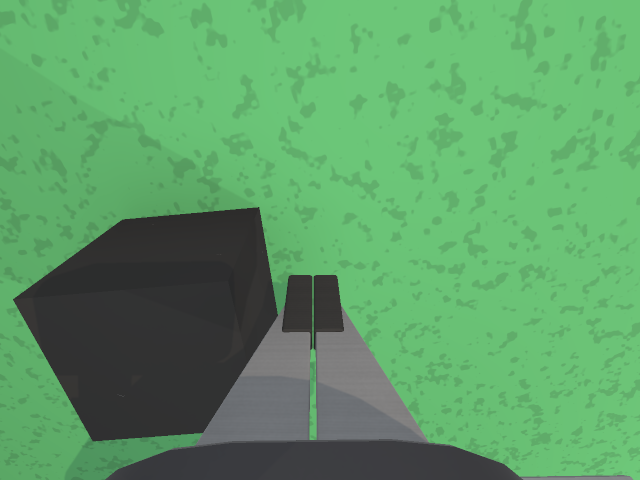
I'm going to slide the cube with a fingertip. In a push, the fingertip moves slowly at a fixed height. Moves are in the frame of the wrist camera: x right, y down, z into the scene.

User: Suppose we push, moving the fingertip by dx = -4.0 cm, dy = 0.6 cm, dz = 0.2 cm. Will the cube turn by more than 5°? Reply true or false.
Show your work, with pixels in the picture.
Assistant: The push goes from (313, 283) to (204, 298).
In the picture, it goes mostly left.
The center of mass is at (184, 312).
The push's line passes above the center of mass.
Pushing left, above the center of mass, turns it counterclockwise.
Answer: true

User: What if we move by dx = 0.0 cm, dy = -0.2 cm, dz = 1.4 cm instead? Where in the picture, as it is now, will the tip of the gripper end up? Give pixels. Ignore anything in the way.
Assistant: (313, 273)

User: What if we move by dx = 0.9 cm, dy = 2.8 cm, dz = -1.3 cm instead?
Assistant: (339, 373)

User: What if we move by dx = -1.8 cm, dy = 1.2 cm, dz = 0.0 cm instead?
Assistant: (263, 315)
